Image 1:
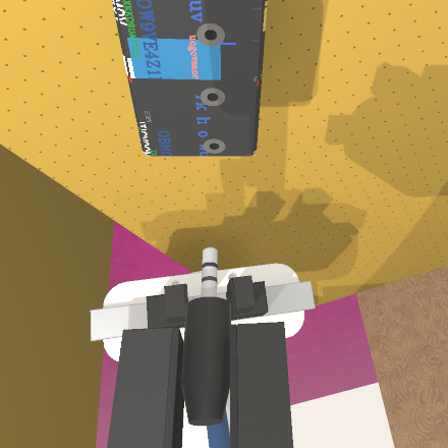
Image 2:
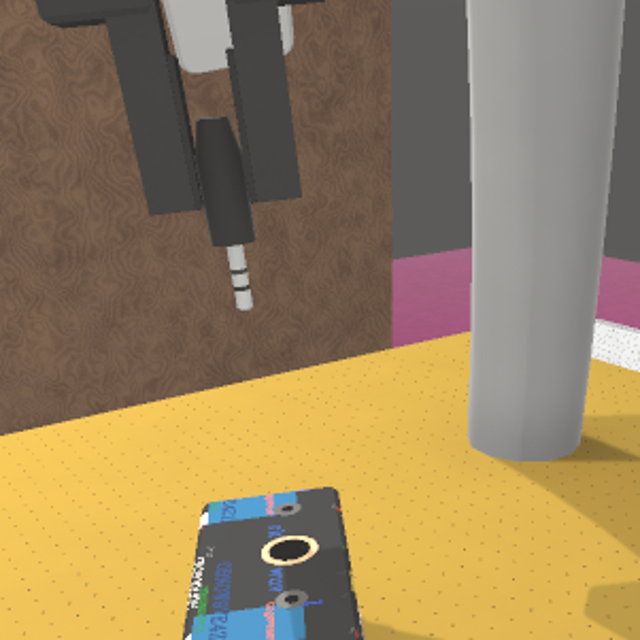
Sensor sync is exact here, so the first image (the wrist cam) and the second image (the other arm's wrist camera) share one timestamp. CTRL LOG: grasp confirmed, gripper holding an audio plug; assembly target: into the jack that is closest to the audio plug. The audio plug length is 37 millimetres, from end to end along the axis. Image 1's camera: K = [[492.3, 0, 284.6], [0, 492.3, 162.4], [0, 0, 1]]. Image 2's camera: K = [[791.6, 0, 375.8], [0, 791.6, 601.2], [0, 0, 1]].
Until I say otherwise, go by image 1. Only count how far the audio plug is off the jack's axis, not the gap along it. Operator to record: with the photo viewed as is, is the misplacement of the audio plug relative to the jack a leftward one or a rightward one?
Rightward
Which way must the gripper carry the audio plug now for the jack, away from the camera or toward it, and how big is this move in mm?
Toward the camera, 2 mm.
